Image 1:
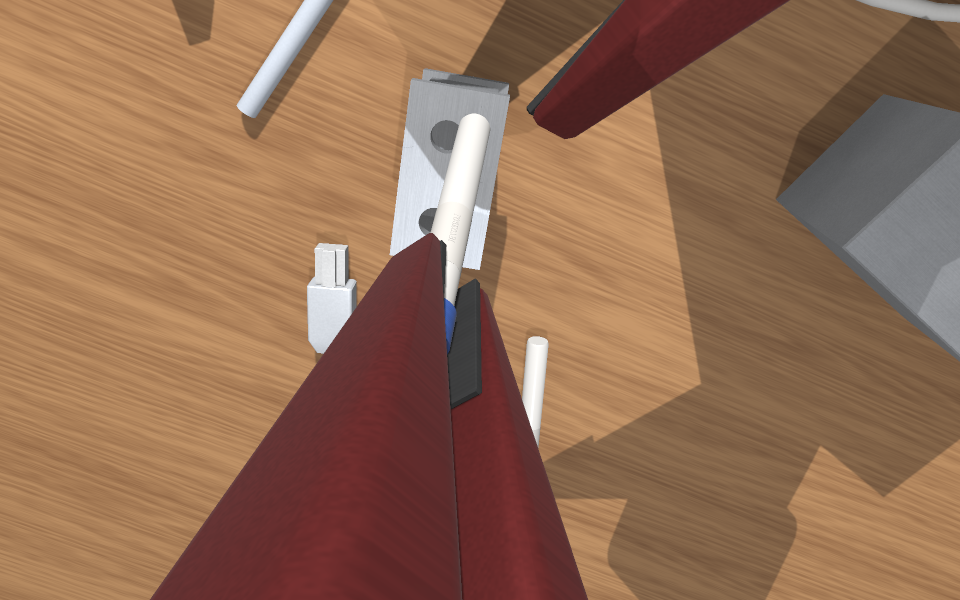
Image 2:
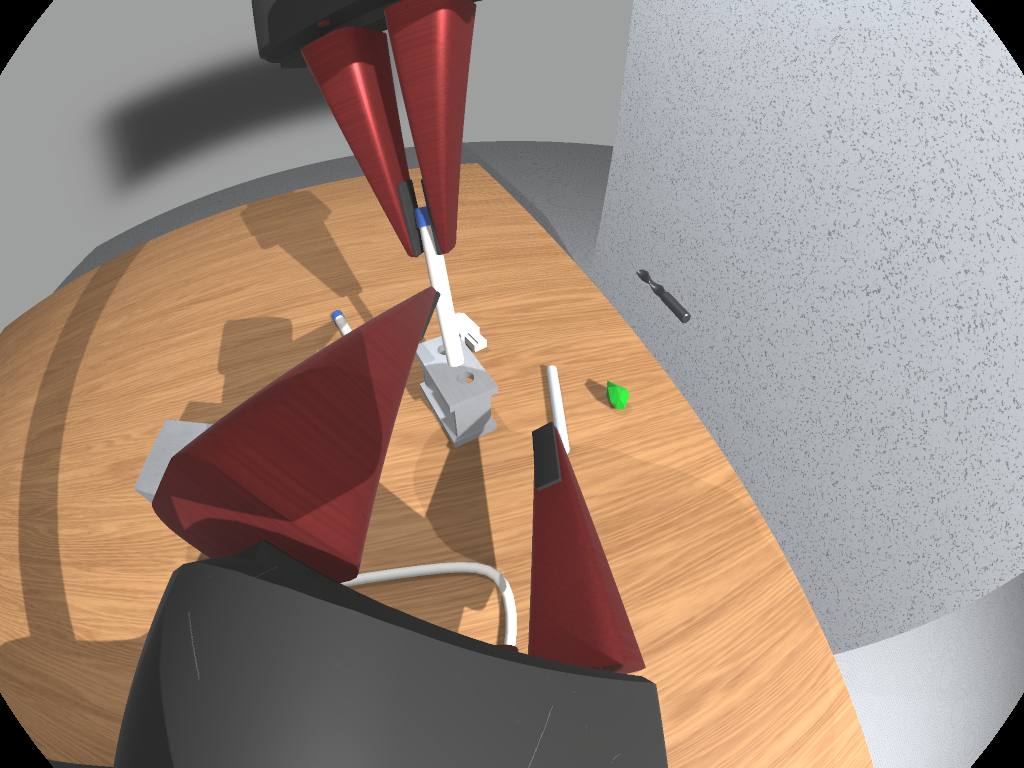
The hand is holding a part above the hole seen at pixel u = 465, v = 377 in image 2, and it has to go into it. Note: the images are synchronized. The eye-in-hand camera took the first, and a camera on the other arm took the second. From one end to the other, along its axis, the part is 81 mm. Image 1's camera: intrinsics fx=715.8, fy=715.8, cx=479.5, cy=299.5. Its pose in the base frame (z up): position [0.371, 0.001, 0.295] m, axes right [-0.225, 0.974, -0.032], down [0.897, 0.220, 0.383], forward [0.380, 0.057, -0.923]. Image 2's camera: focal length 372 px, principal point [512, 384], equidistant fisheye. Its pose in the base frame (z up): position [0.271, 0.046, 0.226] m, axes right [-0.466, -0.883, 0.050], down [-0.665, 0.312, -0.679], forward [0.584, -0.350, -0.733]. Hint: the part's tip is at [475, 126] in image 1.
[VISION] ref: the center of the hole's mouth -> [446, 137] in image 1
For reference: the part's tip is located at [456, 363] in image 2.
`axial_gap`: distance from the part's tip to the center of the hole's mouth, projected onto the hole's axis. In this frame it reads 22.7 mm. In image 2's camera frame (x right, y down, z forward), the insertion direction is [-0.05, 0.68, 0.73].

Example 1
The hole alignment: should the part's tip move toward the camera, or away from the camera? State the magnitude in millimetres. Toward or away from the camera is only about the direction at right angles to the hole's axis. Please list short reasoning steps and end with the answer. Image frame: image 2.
Tip at [456, 363], hole at [465, 377]
Gap along the axis ≈ 22.7 mm
Pushed straight in, it lands at [458, 392]
Its miss has a component of 14.2 px toward the camera
Scale that way ≈ 1.28 px/mm
Offset = 14.2 / 1.28 = 11.1 mm
=> Away, 11.1 mm
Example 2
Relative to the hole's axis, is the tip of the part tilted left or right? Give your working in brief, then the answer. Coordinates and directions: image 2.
Tip at [456, 363]
50 mm back along its center line: [436, 269]
If it were straight, that would be at [450, 281]
The difference has a component of 14.7 px left
At about 2.18 px/mm, that's 14.7 / 2.18 = 6.7 mm
Its back end leans asin(6.7 / 50) = 8° that way, so its tip points right
=> Right
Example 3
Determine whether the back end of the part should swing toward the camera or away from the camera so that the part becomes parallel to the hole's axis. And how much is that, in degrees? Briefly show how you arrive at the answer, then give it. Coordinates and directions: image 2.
If it were straight, the part would be seen about 46° from end-on
It's seen about 69° from end-on
Its back end leans 69 - 46 = 23° away from the camera, so its tip points toward the camera
=> Toward, 23°
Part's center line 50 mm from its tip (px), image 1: [447, 244]
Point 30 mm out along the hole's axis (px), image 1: [438, 155]
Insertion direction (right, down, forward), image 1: [0.03, -0.38, 0.92]
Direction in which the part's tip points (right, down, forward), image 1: [0.12, -0.72, 0.69]
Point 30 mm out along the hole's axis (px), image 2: [463, 338]
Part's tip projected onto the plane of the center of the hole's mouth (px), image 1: [477, 114]
